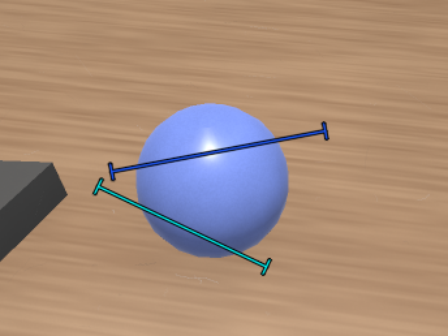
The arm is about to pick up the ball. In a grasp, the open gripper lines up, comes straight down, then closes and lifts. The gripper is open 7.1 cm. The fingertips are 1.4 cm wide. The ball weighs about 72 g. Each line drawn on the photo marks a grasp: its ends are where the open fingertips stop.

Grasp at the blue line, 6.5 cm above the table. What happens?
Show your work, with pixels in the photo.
Open fingertips: [111, 171] and [325, 131]
Way in: clear.
Between the pads: nothing. They close 0.7 cm short of it.
Answer: The fingers miss it, and close on air.
